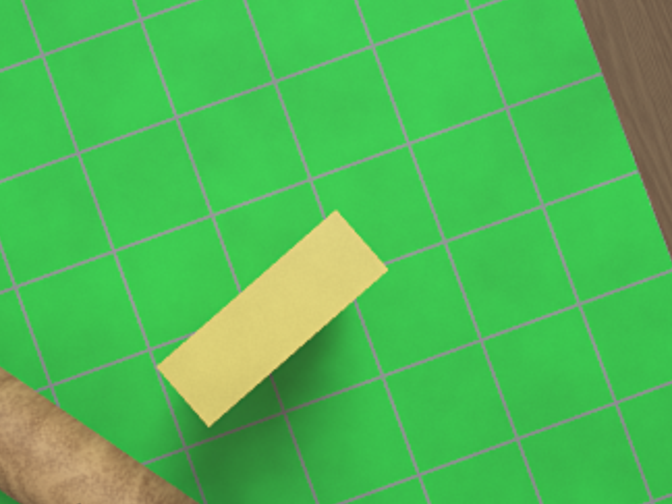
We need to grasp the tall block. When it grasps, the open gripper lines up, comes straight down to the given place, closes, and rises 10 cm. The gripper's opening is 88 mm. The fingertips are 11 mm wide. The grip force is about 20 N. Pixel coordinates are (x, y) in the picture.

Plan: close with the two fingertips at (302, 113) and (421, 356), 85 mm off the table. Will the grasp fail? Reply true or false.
true
